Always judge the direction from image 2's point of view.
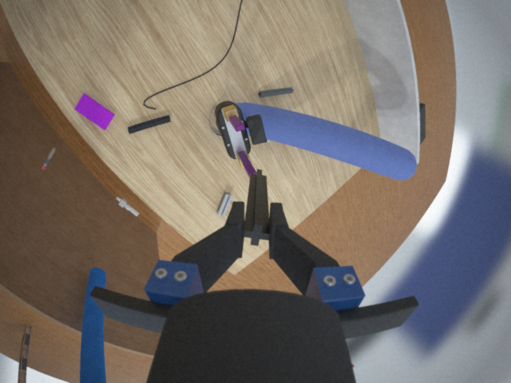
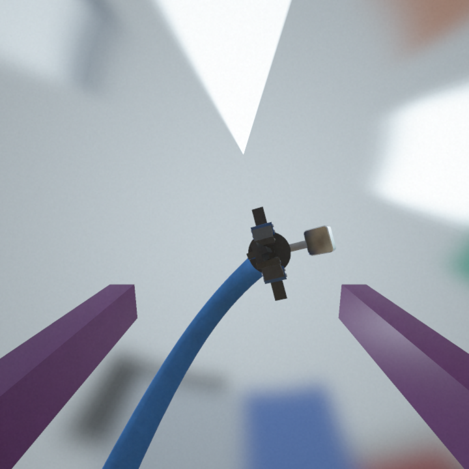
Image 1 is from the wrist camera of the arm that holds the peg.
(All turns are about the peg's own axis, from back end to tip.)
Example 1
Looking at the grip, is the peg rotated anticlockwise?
yes
